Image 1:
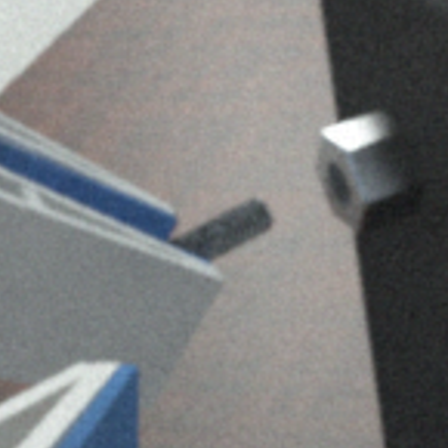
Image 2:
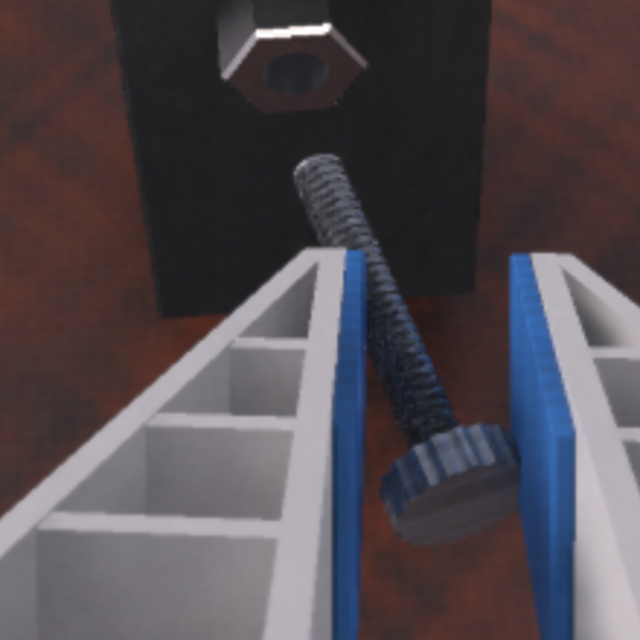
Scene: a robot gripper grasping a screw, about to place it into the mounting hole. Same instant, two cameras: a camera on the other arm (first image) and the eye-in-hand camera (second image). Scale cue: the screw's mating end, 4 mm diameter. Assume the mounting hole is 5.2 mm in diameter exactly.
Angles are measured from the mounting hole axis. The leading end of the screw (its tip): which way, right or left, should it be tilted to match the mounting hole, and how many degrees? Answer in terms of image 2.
Right, 14°

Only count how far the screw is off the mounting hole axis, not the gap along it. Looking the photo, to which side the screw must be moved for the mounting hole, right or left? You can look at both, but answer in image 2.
Left

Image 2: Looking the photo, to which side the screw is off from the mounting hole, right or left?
Right
